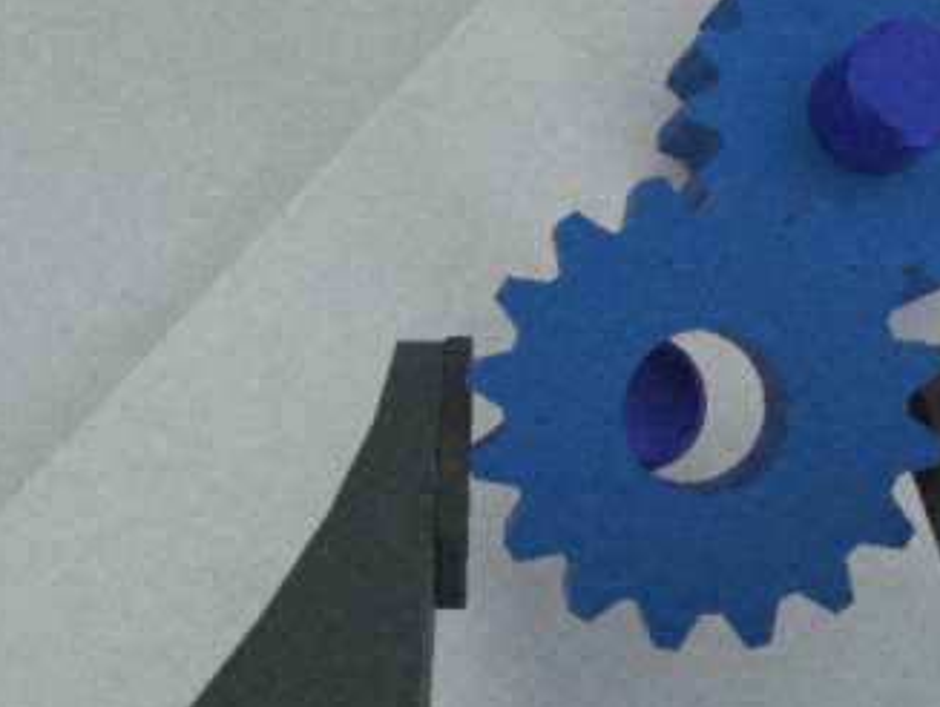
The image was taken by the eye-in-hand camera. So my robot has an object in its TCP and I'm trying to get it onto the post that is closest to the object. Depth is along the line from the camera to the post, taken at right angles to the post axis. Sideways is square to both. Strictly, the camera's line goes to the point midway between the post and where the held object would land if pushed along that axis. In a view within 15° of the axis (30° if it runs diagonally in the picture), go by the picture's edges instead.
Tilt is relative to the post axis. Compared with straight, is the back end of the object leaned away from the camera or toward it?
Toward the camera
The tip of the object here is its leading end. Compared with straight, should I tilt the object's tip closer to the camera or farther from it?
Closer to the camera.
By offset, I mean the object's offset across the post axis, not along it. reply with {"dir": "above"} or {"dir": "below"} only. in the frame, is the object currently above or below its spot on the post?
{"dir": "below"}
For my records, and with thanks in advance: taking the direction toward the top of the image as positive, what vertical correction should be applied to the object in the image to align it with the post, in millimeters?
+2.1 mm
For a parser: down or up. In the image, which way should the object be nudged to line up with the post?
up
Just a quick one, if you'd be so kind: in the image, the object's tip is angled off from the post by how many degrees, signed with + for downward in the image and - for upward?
-5°
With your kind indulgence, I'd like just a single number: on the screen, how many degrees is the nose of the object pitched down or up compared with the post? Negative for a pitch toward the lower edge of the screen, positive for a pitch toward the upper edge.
+5°
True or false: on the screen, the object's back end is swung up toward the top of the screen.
False
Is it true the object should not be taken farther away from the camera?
Yes
